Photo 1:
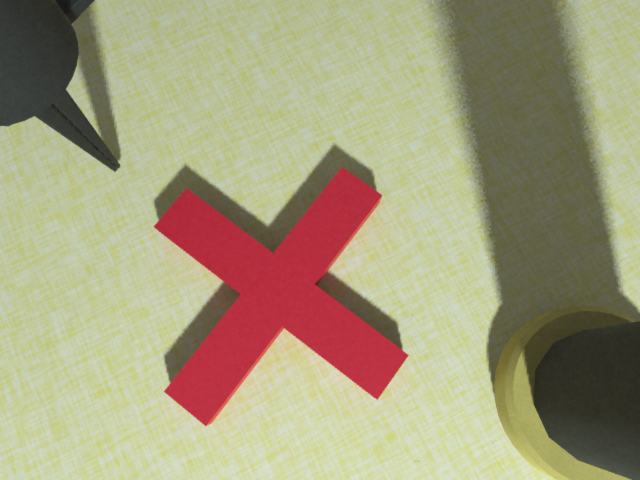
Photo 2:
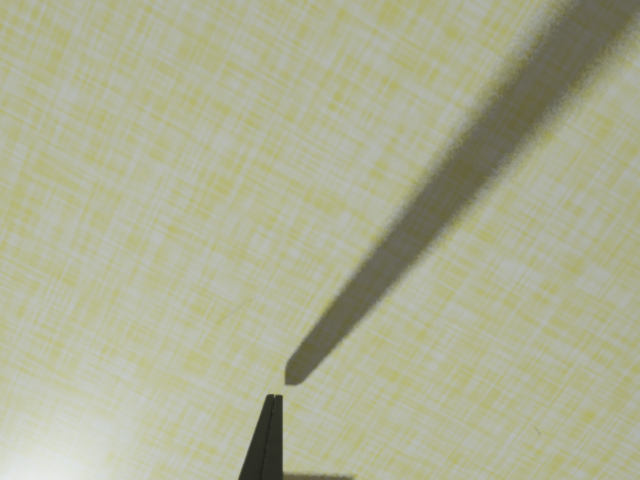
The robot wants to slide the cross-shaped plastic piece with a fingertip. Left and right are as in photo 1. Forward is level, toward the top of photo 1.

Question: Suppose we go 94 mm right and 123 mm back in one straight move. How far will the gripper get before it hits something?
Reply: About 43 mm
